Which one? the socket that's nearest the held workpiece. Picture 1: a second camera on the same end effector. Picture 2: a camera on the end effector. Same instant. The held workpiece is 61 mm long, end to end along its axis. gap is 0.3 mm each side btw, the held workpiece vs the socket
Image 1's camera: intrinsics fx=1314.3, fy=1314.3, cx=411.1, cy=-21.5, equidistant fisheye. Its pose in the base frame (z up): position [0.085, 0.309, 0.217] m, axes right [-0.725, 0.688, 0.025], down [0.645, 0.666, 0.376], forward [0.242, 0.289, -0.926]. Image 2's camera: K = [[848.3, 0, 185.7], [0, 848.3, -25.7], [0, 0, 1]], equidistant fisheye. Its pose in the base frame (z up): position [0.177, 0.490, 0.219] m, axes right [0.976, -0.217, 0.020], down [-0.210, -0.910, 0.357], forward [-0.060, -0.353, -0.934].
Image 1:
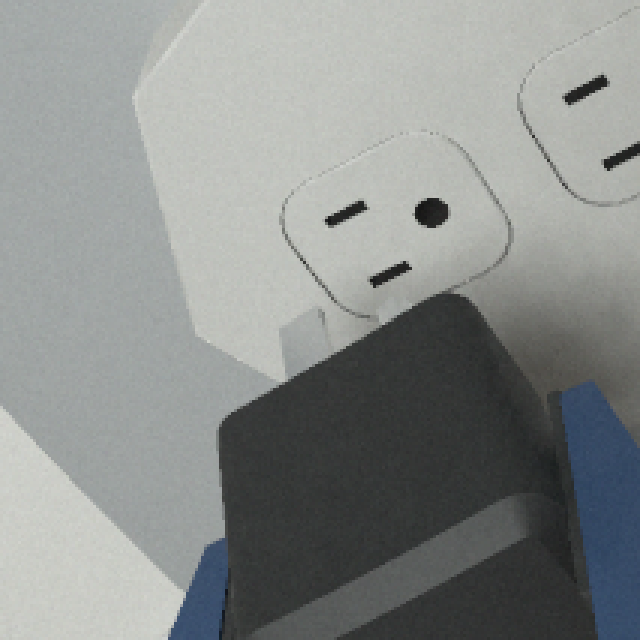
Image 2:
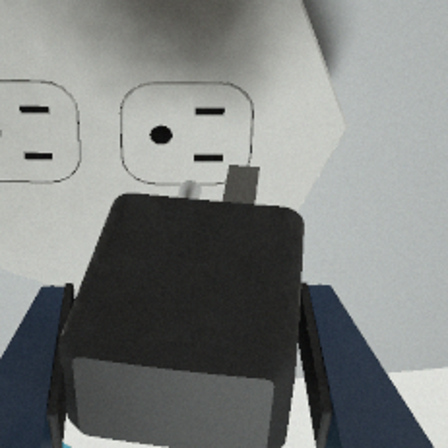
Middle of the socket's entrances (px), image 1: (397, 230)
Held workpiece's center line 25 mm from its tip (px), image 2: (203, 266)
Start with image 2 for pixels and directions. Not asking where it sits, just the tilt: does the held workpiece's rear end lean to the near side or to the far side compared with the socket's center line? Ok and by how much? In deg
1° to the near side
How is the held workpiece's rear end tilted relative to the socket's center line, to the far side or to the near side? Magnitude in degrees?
1° to the near side
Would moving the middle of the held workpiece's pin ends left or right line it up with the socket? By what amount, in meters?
0.0062 m left
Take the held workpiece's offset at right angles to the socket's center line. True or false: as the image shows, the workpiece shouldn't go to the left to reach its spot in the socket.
False
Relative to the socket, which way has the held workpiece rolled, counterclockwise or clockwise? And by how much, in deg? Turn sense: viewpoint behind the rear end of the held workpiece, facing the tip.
0°
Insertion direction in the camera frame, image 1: [-0.02, -0.38, 0.93]
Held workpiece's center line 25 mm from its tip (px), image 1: (386, 442)
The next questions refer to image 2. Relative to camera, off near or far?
Far
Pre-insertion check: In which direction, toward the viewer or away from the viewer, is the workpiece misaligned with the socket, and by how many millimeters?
Away from the viewer, 1.1 mm
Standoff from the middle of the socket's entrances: 0.0215 m
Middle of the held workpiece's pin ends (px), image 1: (357, 332)
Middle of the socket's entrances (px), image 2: (186, 135)
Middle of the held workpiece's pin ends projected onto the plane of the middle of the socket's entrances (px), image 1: (359, 245)
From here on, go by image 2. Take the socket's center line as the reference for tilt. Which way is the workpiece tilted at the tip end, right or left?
Right
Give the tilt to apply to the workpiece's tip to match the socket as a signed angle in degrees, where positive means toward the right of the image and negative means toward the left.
-10°
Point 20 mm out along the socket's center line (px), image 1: (399, 309)
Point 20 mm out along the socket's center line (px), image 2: (188, 184)
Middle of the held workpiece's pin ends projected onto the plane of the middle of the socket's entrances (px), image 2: (213, 137)
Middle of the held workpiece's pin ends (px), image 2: (218, 191)
